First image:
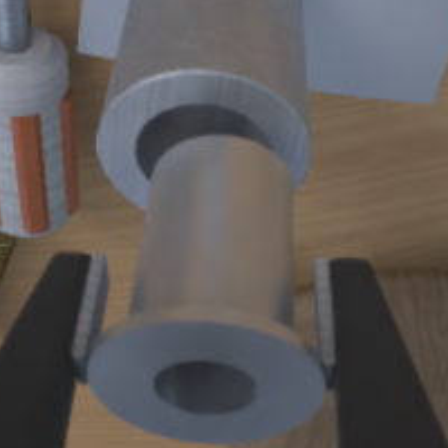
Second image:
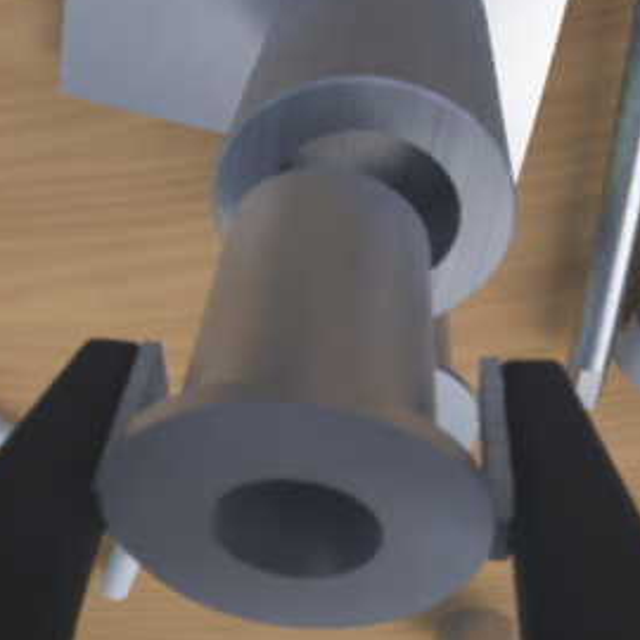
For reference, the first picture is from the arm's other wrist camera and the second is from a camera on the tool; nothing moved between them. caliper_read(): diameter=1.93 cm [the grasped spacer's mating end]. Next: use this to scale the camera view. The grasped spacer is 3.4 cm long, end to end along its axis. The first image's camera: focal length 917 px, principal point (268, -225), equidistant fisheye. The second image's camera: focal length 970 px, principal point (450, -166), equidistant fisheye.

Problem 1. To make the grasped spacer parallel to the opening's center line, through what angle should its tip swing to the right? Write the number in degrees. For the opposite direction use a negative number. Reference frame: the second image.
1
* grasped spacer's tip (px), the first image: (222, 187)
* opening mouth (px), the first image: (203, 155)
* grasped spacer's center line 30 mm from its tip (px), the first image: (207, 363)
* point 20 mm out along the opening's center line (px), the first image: (194, 258)
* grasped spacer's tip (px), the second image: (327, 253)
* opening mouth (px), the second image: (362, 215)
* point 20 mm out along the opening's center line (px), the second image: (349, 344)
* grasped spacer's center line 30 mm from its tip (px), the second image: (299, 493)
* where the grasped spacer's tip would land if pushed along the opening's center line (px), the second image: (332, 215)
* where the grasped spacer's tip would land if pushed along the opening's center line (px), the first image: (224, 155)

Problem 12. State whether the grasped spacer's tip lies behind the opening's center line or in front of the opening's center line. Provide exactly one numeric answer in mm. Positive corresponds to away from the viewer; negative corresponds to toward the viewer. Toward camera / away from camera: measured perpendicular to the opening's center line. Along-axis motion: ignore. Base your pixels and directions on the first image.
0

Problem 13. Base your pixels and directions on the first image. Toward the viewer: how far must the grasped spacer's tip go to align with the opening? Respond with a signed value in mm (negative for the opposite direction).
0
